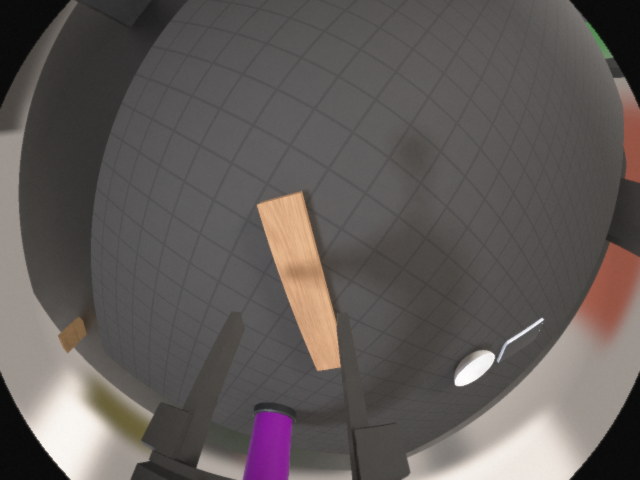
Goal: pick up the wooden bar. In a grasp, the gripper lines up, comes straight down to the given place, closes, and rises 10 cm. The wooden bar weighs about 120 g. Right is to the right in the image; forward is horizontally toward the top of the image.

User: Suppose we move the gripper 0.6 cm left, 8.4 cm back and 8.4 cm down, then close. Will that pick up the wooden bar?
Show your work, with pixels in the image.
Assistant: Open fingertips: [269, 328] and [323, 329]
Their height above the table: 1.2 cm
Way in: a finger hits the wooden bar at [328, 337].
Answer: No.

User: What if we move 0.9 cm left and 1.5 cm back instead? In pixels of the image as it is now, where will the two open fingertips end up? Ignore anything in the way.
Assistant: [236, 333] and [323, 336]

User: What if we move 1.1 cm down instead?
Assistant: [247, 311] and [335, 311]

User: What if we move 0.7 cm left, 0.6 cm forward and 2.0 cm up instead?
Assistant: [222, 330] and [327, 334]

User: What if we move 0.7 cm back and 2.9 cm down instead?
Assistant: [254, 304] and [333, 305]

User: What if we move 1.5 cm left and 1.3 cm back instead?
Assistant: [228, 330] and [315, 334]

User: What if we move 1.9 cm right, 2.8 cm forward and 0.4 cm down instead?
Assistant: [265, 284] and [367, 282]

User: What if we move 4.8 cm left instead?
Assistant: [188, 313] and [267, 320]
